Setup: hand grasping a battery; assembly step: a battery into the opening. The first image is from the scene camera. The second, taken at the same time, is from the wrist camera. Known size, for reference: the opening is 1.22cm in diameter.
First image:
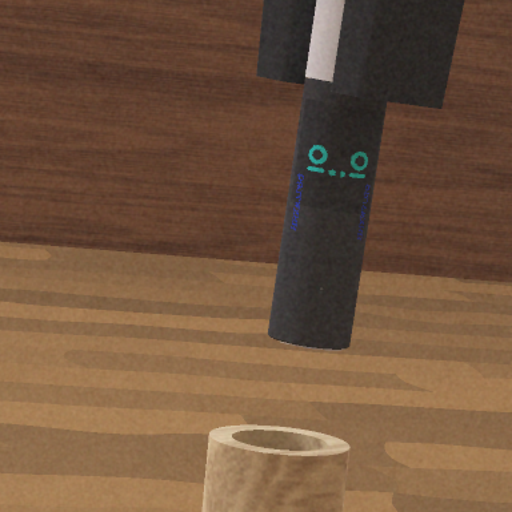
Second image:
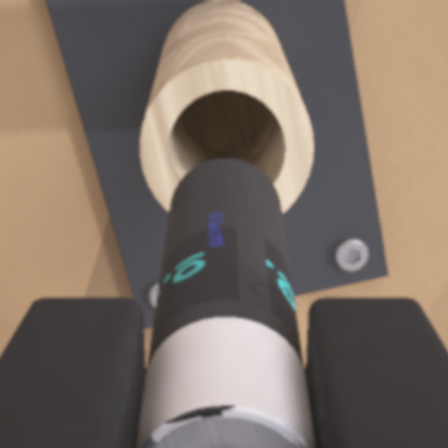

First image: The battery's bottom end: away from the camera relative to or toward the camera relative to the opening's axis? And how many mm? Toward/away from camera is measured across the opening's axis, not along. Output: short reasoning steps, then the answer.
The first image: tip at (308, 342), opening at (279, 440)
The second image: tip at (225, 212), opening at (226, 150)
Let g be the gap along the axis, d the offset away from the first image's camera, and s the offset to the right in the first image
s ≈ 2.4 mm
In the first image it looks 12.7 mm out along the axis: 0.98 g + 0.2 d = 12.7
In the second image it looks -0.5 mm across the axis (right is positive): 0.81 d - 0.59 s = -0.5
Solving: g = 12.7 mm, d = 1.1 mm
Answer: 1.1 mm away
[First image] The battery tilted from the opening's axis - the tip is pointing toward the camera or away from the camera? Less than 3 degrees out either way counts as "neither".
neither
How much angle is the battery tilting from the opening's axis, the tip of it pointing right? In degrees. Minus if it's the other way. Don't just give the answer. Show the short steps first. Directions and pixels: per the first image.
Tip at (308, 342)
30 mm back along its center line: (343, 107)
If it were straight, that would be at (332, 106)
The difference has a component of 11.5 px right
At about 8.06 px/mm, that's 11.5 / 8.06 = 1.4 mm
Its back end leans asin(1.4 / 30) = 3° that way, so its tip points left
Answer: -3
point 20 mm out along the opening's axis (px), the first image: (295, 285)
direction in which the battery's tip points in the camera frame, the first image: [-0.16, 0.97, 0.17]
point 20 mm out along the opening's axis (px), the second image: (230, 208)
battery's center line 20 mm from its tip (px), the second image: (225, 304)
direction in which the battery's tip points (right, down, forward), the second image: [0.00, -0.52, 0.85]
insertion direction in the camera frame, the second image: [-0.01, -0.48, 0.88]
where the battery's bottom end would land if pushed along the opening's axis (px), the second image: (224, 175)
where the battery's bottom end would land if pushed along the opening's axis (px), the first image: (298, 440)
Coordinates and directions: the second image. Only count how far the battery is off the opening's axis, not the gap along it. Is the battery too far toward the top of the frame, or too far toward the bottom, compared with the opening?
Too far toward the bottom
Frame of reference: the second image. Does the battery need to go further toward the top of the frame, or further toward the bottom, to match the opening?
Further toward the top
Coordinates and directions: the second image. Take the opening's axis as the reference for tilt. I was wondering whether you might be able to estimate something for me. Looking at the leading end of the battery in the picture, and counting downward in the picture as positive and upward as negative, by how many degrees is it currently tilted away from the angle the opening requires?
-3°
